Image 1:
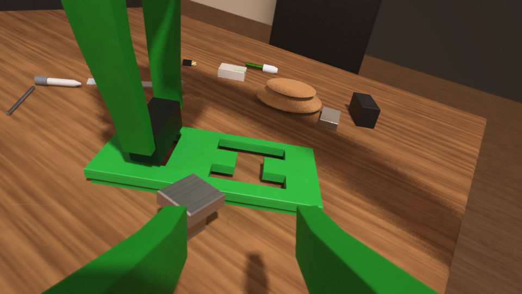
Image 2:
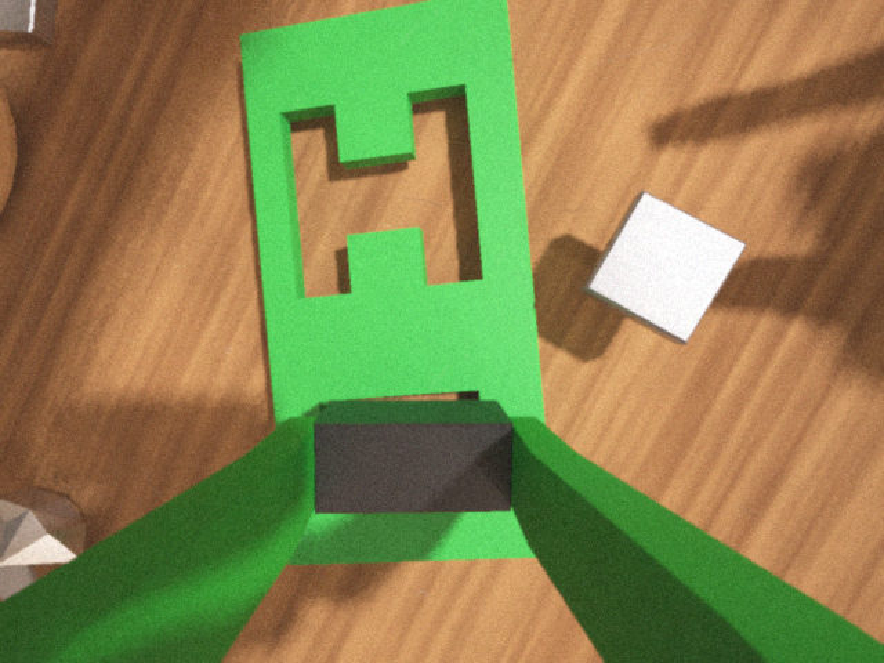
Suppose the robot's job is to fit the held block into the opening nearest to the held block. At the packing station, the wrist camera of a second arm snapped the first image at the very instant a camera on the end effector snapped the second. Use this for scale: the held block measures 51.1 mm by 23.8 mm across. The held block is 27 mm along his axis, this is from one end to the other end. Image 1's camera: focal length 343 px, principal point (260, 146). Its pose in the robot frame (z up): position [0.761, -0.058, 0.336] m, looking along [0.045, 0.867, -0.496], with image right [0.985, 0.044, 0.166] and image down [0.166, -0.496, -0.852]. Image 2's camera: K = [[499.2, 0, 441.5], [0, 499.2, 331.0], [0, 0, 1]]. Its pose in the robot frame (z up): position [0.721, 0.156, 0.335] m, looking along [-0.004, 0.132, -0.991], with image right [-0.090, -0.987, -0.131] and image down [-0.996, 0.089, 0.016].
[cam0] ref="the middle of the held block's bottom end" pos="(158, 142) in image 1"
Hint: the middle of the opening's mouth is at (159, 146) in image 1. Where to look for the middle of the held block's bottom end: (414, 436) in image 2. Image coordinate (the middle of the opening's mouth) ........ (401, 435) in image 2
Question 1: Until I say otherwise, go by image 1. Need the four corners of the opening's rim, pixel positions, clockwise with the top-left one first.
(153, 129), (181, 134), (165, 166), (132, 160)
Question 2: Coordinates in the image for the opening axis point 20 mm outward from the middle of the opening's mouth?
(159, 126)
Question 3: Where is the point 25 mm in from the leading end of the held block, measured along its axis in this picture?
(154, 118)
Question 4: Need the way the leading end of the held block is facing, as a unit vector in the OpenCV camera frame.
[-0.06, 0.76, 0.64]
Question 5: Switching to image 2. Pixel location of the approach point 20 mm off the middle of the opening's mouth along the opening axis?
(386, 451)
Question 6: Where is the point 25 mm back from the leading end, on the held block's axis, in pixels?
(414, 466)
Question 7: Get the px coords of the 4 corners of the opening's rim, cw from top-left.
(319, 401), (479, 389), (486, 471), (326, 480)
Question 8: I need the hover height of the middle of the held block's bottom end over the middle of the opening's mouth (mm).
7.6 mm
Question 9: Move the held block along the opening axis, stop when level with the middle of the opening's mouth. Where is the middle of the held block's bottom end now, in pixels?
(418, 431)
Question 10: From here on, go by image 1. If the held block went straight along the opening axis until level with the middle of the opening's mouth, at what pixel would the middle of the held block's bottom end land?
(158, 150)
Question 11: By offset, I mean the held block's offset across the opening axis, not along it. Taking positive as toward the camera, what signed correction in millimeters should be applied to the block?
-6.1 mm
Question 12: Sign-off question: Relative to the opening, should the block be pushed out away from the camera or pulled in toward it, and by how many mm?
Out away from the camera, 6.1 mm
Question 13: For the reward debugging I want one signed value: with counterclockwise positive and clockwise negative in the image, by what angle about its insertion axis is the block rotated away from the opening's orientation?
-6°
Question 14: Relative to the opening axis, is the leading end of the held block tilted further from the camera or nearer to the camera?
further
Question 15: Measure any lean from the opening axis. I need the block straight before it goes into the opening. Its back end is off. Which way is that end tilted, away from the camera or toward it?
Toward the camera.
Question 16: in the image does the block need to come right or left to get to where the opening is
right
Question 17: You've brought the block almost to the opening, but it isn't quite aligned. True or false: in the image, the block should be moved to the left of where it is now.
False
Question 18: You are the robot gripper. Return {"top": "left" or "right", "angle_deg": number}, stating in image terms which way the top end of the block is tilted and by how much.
{"top": "left", "angle_deg": 8}
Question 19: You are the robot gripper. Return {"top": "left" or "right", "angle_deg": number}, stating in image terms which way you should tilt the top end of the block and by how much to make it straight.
{"top": "right", "angle_deg": 8}
